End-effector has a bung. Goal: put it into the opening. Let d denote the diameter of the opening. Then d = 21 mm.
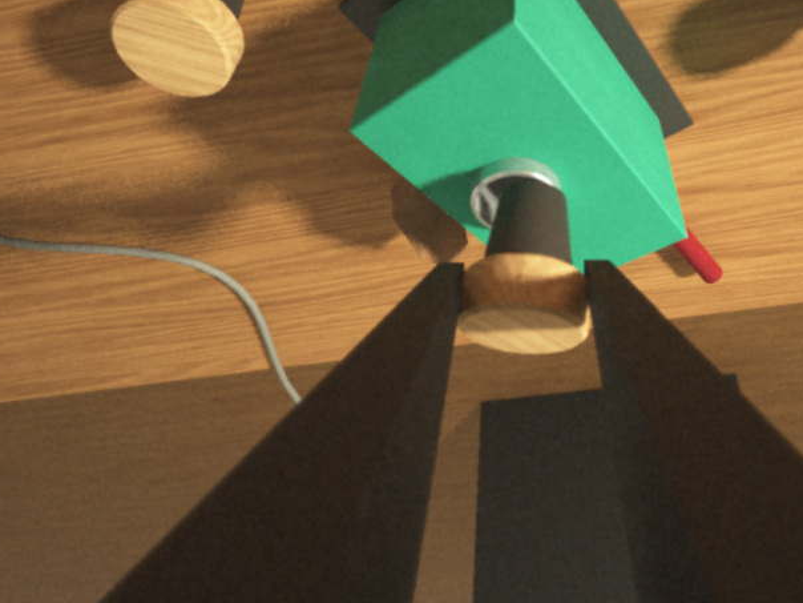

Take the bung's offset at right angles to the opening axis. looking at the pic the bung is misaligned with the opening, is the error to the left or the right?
to the right
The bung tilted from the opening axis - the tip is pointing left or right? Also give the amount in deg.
Right, 5°
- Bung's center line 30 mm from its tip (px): [523, 314]
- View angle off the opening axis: 46°
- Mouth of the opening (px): [516, 205]
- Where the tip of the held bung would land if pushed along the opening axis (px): [532, 184]
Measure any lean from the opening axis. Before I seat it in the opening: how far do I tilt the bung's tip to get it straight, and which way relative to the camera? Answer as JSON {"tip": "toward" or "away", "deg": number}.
{"tip": "away", "deg": 12}
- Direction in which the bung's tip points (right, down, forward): [0.07, -0.86, 0.50]
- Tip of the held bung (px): [533, 200]
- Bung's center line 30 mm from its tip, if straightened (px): [535, 300]
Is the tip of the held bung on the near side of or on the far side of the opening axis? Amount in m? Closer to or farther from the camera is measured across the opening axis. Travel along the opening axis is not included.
Near side, 0.007 m
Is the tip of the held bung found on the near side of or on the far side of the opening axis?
Near side
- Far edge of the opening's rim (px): [516, 232]
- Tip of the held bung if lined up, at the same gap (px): [516, 220]
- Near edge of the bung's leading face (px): [532, 181]
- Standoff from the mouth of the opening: 0.005 m
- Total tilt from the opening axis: 13°
